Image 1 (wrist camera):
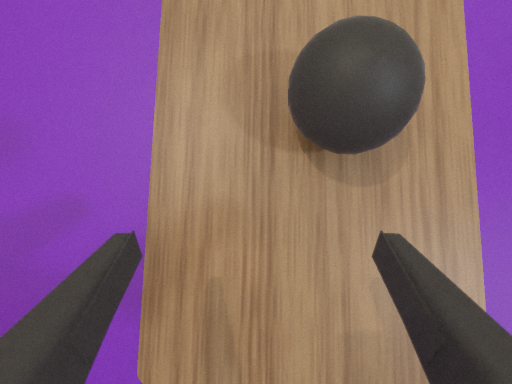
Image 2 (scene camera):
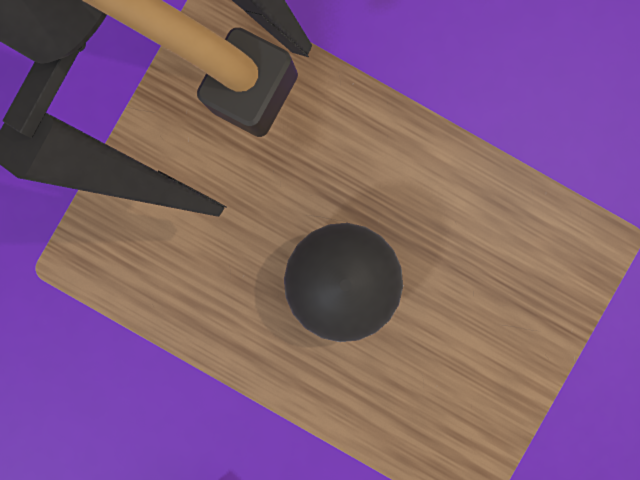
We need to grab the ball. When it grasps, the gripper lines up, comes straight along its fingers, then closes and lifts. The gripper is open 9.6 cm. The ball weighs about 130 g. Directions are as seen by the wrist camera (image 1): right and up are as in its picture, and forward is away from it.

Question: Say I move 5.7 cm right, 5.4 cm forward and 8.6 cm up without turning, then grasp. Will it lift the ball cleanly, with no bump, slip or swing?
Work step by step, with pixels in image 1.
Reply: Open fingertips: (271, 84) and (429, 84)
Their height above the table: 3.2 cm
Way in: clear.
The fingers overlap it by 4.5 cm from their tips.
Width at the pads: 7.3 cm
Once gripped, the pads press on it head-on.
Weight: about 130 g
Center of mass: (350, 90)
The pads can hold that.
Answer: Yes.
